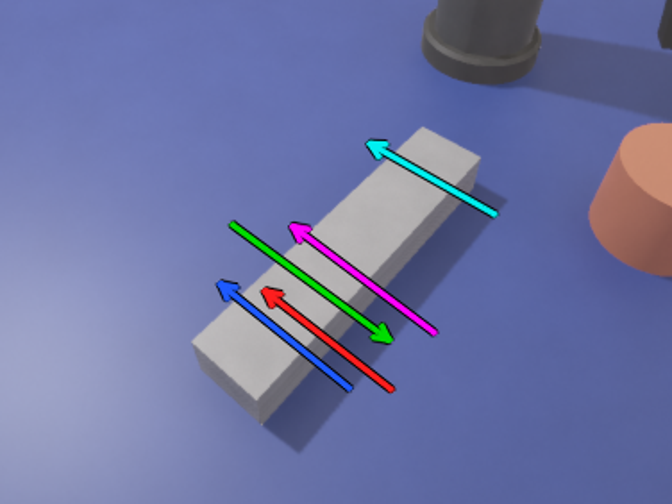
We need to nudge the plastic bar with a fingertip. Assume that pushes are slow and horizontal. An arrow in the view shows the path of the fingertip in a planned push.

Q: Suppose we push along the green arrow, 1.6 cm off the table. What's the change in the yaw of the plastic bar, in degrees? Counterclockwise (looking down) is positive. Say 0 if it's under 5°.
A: 40
